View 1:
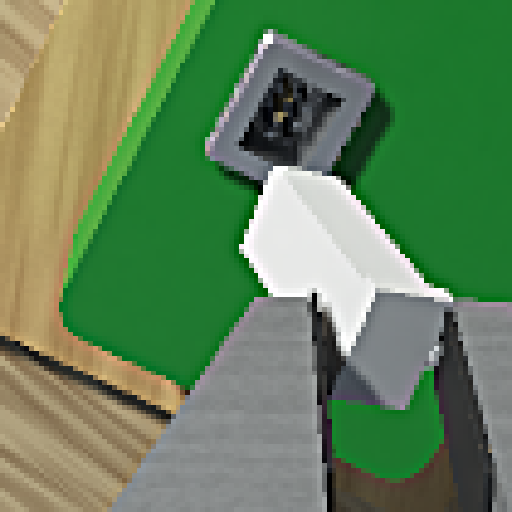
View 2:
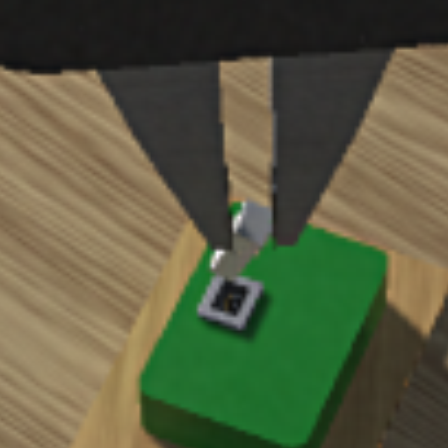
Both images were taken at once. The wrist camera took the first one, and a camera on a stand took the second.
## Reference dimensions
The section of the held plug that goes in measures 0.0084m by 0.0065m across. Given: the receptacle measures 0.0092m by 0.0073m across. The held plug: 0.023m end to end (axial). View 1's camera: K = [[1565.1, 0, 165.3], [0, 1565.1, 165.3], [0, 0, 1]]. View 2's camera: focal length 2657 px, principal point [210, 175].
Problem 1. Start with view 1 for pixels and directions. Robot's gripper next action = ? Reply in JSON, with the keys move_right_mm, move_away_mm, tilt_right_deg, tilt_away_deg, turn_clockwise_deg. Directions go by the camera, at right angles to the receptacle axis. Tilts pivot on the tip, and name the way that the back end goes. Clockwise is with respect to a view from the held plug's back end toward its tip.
{"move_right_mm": 1.3, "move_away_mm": -1.9, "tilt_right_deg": -17, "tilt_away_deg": -11, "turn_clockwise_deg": 7}
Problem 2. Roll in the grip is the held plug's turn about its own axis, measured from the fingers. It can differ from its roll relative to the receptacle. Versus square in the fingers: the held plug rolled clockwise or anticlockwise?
clockwise
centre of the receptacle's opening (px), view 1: [290, 123]
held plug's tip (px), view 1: [288, 211]
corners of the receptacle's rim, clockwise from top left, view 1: [279, 67], [344, 99], [300, 177], [236, 146]
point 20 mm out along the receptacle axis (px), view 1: [301, 193]
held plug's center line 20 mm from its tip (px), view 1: [378, 332]
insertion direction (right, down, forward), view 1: [0.03, -0.33, 0.94]
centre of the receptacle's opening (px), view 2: [230, 297]
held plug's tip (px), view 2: [225, 263]
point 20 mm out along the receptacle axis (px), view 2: [229, 252]
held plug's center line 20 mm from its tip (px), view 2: [251, 227]
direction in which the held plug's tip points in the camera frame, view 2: [-0.30, 0.45, 0.84]
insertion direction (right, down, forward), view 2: [0.02, 0.58, 0.82]
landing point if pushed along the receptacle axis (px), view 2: [226, 305]
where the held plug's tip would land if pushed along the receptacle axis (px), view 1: [279, 143]
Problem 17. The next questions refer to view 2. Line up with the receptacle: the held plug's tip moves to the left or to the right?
right
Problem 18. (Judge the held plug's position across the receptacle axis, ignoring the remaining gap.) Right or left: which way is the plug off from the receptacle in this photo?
It's off to the left.
